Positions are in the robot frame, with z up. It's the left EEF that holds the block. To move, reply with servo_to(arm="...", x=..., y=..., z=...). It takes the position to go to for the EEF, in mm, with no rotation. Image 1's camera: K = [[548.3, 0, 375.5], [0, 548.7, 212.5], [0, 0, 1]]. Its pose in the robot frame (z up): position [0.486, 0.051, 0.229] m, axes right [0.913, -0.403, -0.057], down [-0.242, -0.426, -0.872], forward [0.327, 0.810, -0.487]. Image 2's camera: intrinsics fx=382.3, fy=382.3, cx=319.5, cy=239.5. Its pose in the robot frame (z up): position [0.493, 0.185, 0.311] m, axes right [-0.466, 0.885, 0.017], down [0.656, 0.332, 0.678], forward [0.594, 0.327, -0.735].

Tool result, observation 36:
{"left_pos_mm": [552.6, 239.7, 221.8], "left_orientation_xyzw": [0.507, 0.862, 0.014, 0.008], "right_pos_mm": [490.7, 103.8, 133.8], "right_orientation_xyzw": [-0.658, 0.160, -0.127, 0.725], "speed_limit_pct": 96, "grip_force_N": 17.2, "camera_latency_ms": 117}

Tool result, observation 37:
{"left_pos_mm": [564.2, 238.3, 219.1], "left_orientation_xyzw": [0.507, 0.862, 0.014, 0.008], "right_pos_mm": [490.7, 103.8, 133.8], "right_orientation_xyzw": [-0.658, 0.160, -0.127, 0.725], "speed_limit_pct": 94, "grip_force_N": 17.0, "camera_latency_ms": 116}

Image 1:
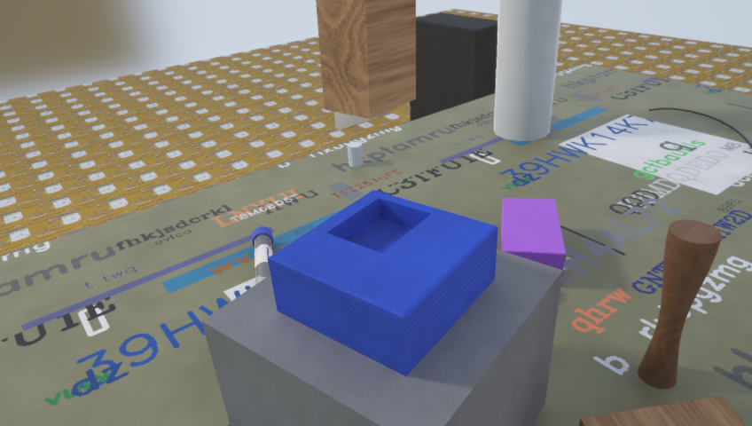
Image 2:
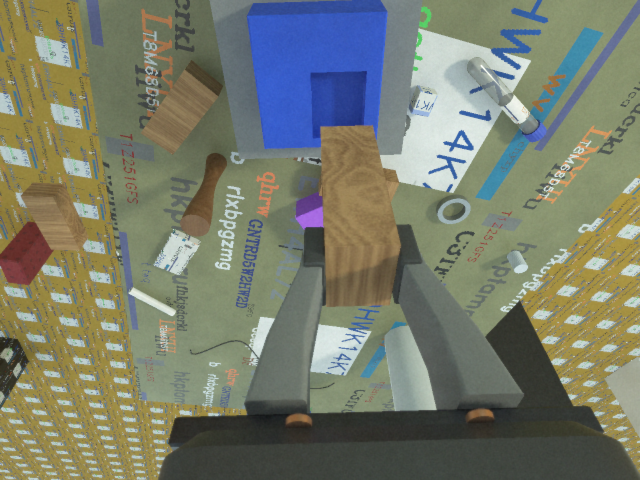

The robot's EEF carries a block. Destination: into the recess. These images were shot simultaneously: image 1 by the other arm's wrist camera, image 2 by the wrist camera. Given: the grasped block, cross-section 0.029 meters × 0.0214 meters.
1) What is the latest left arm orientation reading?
[0.507, 0.862, 0.014, 0.008]
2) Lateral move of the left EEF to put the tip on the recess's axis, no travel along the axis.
servo_to(arm="left", x=564.7, y=238.0, z=219.1)
